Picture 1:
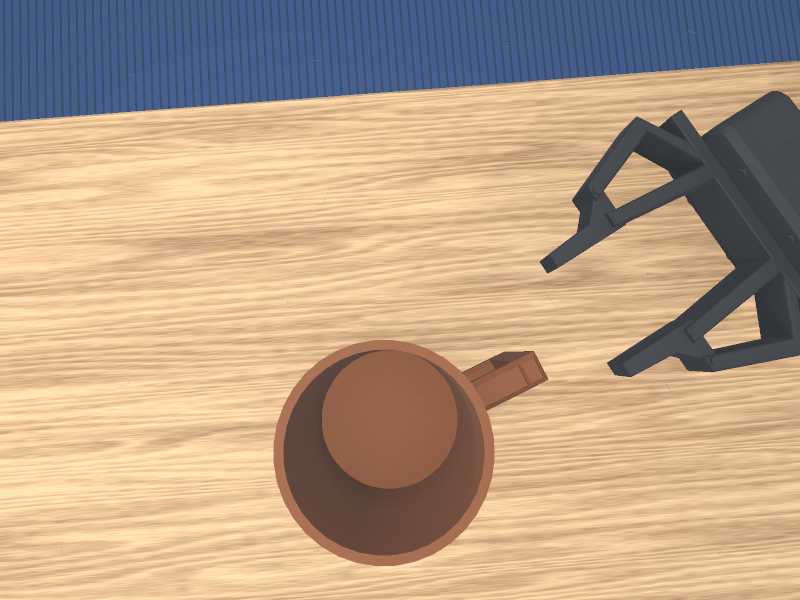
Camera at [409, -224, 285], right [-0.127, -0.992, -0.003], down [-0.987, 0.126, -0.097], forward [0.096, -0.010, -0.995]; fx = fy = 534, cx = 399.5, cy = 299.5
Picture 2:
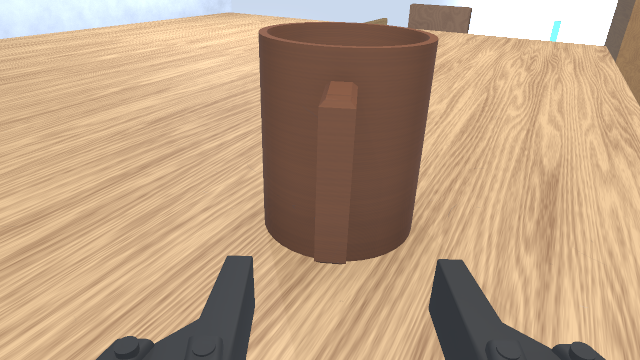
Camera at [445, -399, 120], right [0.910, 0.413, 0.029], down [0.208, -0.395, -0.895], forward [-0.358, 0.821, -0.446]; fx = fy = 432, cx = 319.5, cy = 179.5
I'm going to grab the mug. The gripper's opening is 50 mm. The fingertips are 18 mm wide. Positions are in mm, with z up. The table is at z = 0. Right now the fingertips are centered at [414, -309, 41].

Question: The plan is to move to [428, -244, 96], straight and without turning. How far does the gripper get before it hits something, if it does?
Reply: About 60 mm
